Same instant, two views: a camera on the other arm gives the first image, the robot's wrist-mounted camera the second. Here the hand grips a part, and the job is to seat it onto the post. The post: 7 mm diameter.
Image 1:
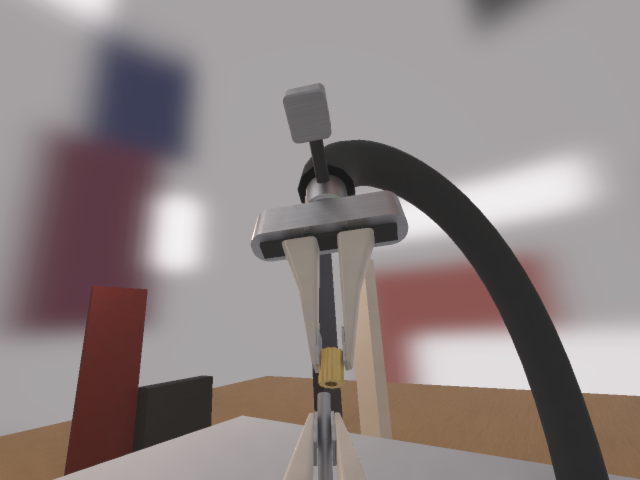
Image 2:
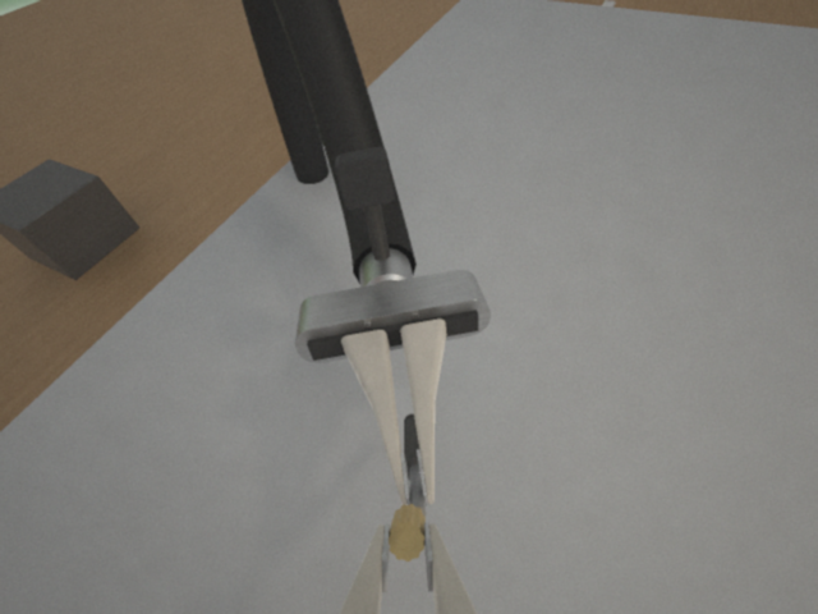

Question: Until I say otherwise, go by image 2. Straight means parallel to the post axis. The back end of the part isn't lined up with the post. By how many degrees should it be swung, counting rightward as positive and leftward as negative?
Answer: +4°
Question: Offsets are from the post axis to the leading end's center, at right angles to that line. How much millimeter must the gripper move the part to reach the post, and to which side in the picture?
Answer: 4.3 mm to the right
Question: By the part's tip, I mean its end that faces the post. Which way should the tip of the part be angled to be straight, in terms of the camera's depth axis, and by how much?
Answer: Toward the camera, 5°
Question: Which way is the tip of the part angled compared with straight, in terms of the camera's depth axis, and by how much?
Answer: Away from the camera, 5°
